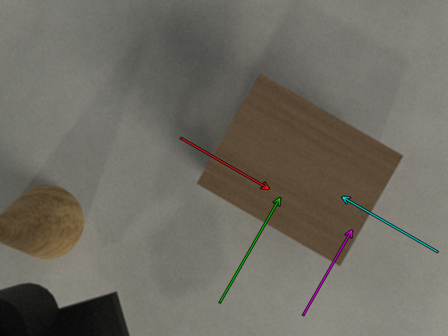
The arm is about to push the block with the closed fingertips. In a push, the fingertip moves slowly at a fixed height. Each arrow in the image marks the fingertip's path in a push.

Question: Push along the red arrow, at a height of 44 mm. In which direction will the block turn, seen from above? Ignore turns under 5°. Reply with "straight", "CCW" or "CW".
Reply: CCW
